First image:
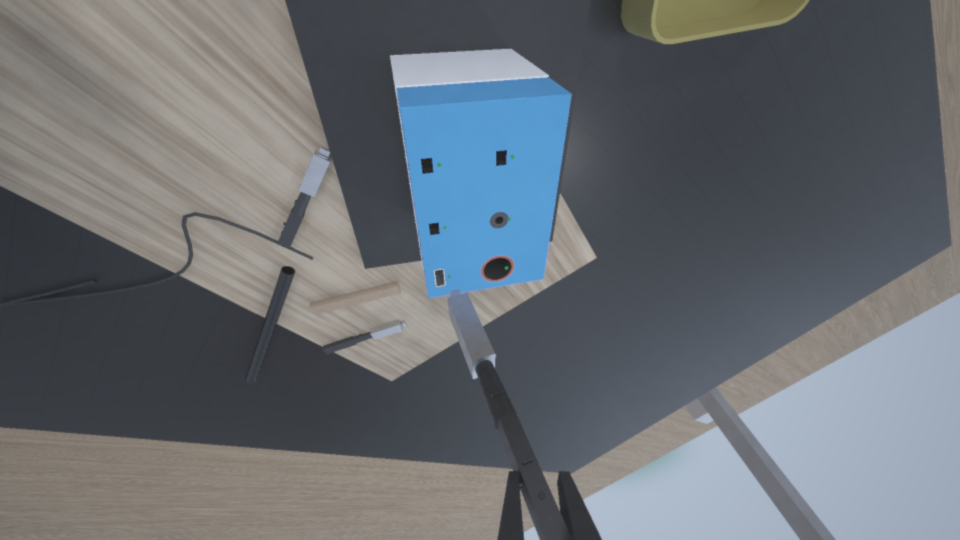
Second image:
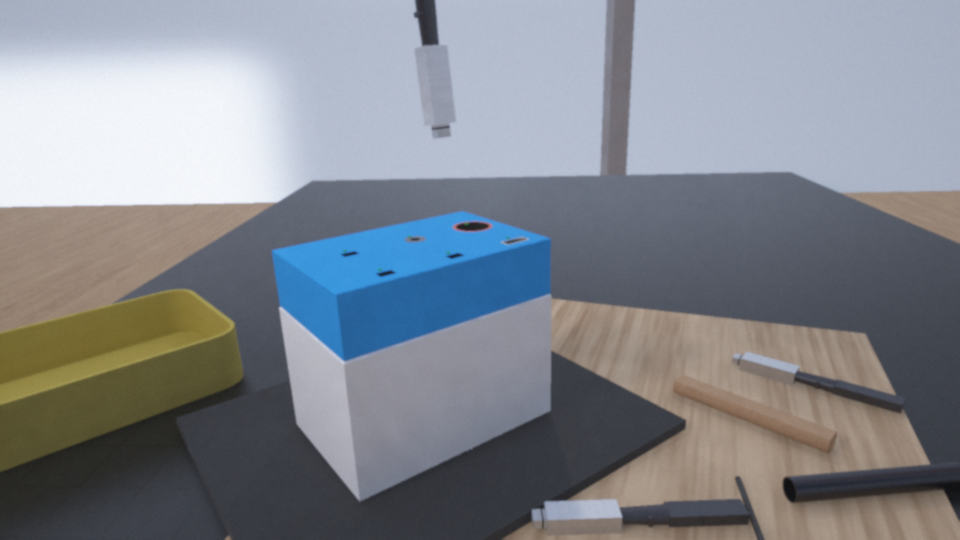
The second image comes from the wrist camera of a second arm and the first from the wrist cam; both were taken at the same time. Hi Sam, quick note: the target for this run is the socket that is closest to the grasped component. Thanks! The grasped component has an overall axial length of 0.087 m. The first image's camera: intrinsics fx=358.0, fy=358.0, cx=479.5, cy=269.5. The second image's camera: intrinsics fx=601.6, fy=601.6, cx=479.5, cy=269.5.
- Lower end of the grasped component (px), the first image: (454, 295)
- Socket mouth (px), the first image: (434, 228)
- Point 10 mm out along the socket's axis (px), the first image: (436, 240)
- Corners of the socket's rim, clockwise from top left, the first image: (428, 223), (438, 222), (439, 234), (430, 235)
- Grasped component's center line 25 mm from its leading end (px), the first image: (473, 342)
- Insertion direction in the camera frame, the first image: [-0.22, -0.65, 0.73]
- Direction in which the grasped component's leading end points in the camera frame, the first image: [-0.33, -0.62, 0.72]
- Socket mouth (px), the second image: (455, 255)
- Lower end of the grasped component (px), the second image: (441, 137)
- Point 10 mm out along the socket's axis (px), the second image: (454, 234)
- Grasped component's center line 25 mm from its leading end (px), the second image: (434, 74)
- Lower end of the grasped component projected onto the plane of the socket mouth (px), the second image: (447, 256)
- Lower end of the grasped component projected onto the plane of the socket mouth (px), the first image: (437, 224)

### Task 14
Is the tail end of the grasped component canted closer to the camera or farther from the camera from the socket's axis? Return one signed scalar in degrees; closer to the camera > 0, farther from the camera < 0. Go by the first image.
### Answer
0

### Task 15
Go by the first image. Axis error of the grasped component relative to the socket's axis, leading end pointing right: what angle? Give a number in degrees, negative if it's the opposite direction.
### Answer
-7

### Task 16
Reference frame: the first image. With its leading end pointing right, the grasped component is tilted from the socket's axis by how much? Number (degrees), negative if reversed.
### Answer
-7

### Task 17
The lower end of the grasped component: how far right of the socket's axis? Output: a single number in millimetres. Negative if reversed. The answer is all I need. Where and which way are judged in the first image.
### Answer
2.2

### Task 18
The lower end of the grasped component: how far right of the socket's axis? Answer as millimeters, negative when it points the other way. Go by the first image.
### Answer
2.2

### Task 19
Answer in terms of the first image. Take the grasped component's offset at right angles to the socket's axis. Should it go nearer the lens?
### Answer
No

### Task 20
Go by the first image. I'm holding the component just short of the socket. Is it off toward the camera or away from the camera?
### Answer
It's off toward the camera.
